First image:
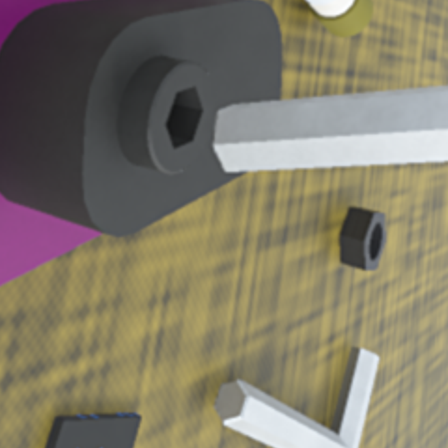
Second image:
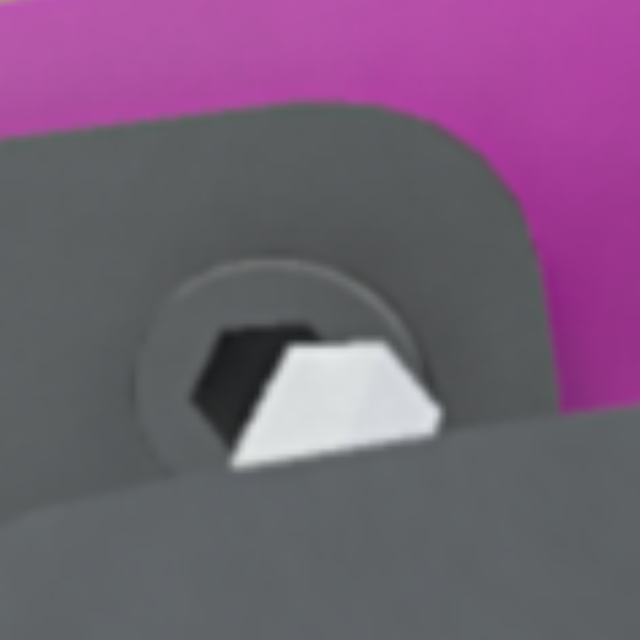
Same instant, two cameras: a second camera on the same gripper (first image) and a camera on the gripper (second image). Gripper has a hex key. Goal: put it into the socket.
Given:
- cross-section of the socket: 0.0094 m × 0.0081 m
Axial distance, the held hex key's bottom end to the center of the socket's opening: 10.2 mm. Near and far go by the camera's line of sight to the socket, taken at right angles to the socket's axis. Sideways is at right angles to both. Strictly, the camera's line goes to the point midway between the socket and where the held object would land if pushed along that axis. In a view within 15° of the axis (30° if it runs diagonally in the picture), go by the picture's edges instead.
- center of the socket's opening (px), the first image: (184, 117)
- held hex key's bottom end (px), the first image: (226, 137)
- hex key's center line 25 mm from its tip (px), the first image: (406, 124)
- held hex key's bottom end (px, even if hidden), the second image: (347, 410)
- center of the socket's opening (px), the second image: (273, 393)
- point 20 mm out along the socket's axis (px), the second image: (237, 436)
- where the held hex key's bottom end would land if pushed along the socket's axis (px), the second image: (358, 389)
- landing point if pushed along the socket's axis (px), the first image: (165, 123)

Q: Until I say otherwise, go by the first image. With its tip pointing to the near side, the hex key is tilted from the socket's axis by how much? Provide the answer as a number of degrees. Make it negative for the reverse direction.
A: 0.9

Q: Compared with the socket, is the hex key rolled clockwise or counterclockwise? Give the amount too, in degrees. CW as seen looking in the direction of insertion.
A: clockwise, 1.9°

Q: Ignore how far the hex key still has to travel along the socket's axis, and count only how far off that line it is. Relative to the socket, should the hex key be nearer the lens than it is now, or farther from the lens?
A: Farther

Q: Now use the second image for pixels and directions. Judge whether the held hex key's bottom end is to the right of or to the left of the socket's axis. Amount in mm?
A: right, 4.5 mm

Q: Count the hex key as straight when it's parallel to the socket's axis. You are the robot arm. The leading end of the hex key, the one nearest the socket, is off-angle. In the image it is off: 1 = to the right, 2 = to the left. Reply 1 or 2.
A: 1

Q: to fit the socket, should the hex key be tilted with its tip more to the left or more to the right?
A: left
